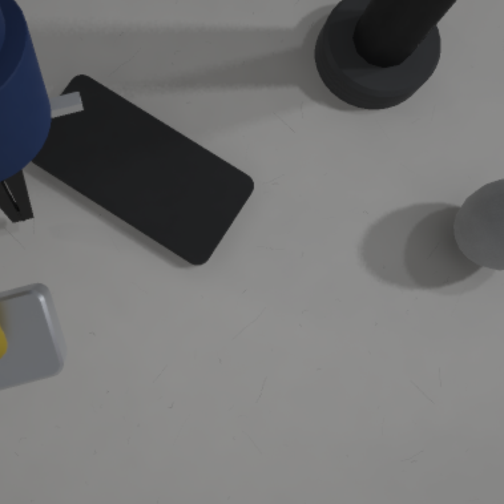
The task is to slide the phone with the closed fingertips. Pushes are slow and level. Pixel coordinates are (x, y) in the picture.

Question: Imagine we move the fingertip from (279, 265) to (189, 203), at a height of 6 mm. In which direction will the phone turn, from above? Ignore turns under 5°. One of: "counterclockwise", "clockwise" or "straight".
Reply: straight
